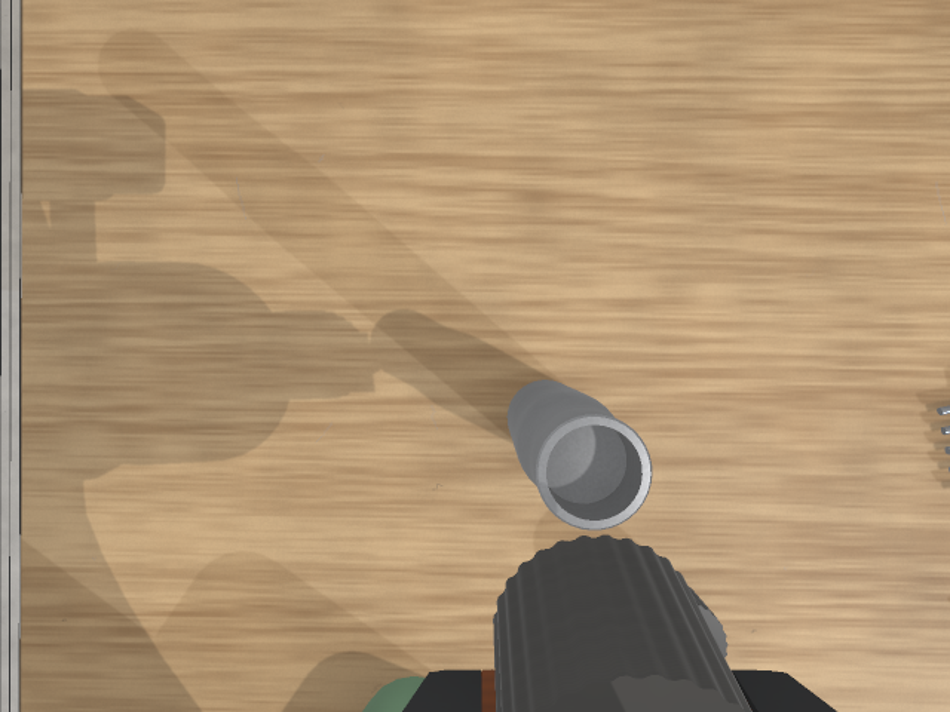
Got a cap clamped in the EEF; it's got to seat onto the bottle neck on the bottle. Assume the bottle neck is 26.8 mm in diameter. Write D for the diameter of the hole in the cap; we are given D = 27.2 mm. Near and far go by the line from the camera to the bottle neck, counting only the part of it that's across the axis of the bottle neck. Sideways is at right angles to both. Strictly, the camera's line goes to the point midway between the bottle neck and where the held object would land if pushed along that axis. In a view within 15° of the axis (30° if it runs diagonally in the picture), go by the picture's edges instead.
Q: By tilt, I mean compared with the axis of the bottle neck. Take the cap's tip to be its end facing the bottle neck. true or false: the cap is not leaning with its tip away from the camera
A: true
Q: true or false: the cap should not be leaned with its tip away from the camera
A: false
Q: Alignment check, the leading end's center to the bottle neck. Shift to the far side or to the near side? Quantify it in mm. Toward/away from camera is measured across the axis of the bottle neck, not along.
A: Near side, 10 mm
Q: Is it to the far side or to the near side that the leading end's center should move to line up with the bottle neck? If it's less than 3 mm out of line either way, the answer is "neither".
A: Near side
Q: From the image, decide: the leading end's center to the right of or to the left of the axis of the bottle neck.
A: Left
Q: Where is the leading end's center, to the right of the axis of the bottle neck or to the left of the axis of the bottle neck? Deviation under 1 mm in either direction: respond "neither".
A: Left
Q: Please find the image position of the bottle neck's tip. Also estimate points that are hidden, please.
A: [594, 472]
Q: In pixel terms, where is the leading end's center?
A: [593, 624]
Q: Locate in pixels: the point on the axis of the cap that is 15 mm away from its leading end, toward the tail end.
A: [612, 696]
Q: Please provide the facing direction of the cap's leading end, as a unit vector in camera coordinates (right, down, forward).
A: [0.00, -0.27, 0.96]
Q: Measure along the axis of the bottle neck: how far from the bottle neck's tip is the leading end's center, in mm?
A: Can't tell exactly from nearly end-on: roughly 39 to 56 mm. A look from the side would help.
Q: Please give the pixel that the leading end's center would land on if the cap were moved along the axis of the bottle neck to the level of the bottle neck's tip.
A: [561, 542]
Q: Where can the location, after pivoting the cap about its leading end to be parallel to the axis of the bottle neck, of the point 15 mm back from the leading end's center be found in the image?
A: [612, 670]
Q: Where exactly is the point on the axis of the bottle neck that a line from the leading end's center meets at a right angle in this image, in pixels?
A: [641, 525]
